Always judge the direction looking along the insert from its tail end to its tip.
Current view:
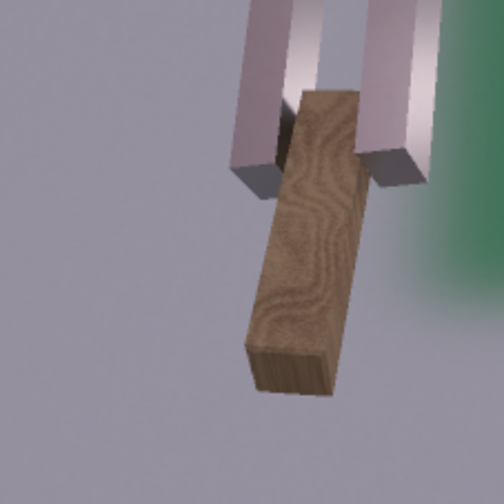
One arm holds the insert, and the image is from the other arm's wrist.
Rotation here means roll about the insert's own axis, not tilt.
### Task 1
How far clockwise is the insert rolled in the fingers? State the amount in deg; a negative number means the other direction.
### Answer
-14
